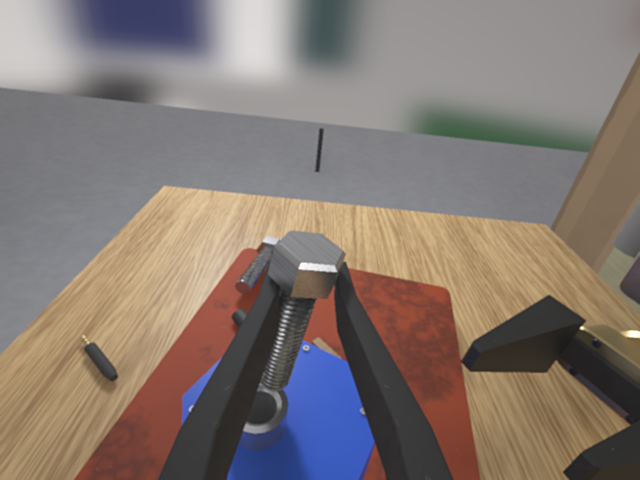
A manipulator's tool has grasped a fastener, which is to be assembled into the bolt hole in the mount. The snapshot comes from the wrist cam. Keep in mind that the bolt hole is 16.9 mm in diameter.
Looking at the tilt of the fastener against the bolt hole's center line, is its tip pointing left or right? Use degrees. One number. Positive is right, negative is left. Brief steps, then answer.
Tip at x=273, y=378
50 mm back along its center line: x=296, y=300
If it were straight, that would be at x=277, y=299
The difference has a component of 19.1 px right
At about 2.42 px/mm, that's 19.1 / 2.42 = 7.9 mm
Its top leans asin(7.9 / 50) = 9° that way, so its tip points left
Final answer: -9

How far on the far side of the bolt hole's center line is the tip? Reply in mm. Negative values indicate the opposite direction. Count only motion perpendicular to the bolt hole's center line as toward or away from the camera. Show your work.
Tip at x=273, y=378, bolt hole at x=258, y=404
Gap along the axis ≈ 2.9 mm
Pushed straight in, it lands at x=273, y=381
Its miss has a component of 22.4 px to the far side
Scale that way ≈ 1.86 px/mm
Offset = 22.4 / 1.86 = 12.0 mm
Final answer: 12.0

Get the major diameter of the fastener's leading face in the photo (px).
30

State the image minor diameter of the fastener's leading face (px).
25

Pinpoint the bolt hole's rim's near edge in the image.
x=257, y=422

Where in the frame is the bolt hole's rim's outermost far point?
x=259, y=388

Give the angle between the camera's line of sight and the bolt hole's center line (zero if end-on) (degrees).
34

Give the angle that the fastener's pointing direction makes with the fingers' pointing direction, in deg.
90

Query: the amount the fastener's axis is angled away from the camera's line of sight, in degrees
39
